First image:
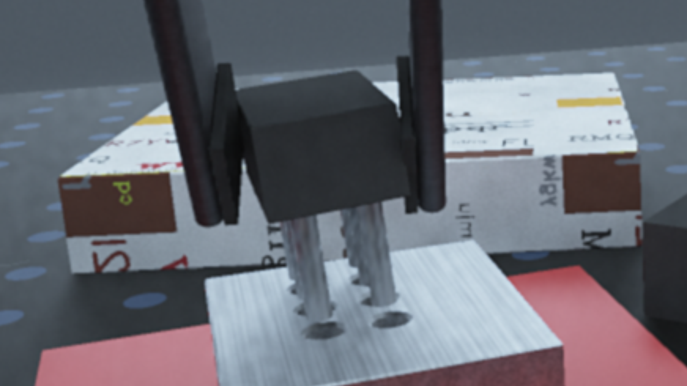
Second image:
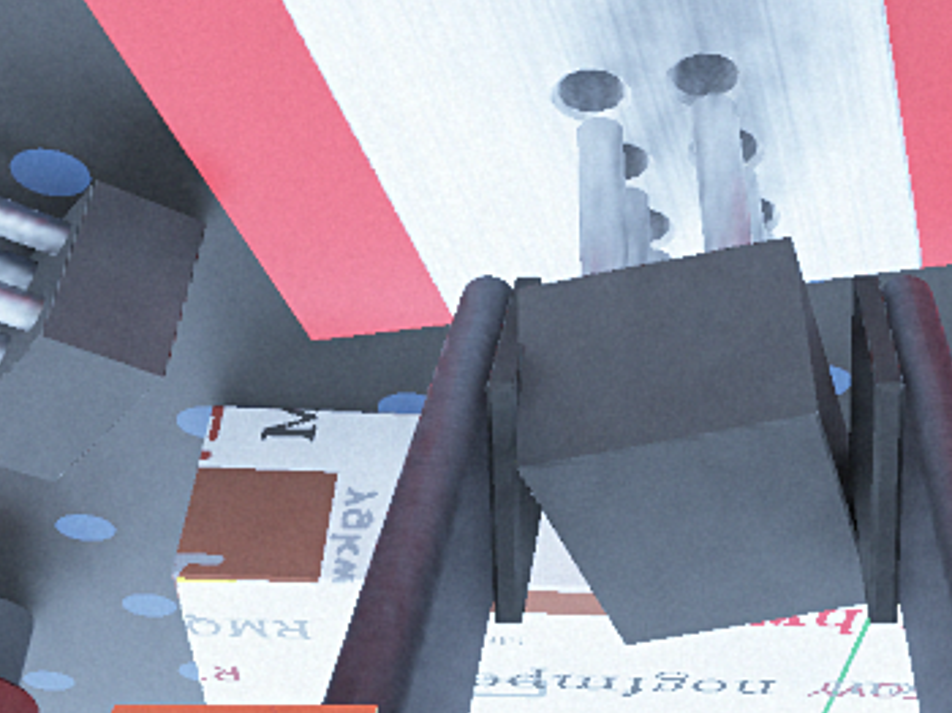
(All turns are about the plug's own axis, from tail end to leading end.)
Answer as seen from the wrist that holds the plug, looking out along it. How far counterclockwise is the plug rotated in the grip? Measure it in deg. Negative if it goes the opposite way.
12

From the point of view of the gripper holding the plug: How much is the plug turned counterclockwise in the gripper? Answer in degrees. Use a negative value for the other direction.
12

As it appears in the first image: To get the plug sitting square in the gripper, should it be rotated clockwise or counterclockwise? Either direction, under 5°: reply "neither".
clockwise
